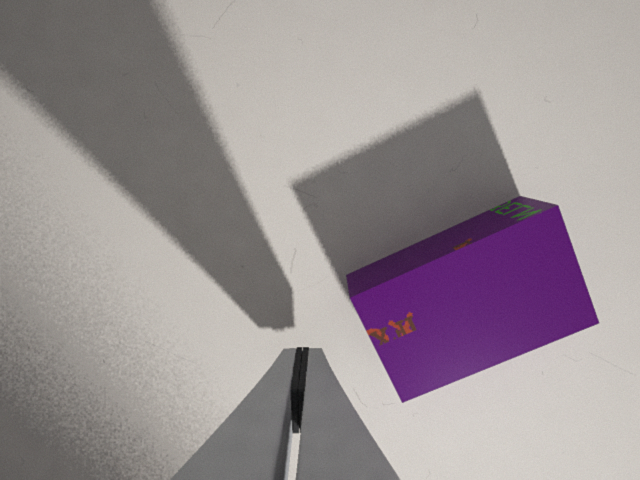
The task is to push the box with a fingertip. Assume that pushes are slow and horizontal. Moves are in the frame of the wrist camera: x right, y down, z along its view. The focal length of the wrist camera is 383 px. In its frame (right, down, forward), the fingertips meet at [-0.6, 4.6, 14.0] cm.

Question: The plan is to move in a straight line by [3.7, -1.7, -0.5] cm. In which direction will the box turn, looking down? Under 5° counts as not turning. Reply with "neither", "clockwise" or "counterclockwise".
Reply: neither

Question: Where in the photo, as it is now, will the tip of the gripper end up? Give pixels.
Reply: [406, 320]

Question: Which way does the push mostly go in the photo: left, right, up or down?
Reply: right

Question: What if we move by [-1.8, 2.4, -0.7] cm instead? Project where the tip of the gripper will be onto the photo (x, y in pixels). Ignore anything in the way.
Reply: [250, 439]
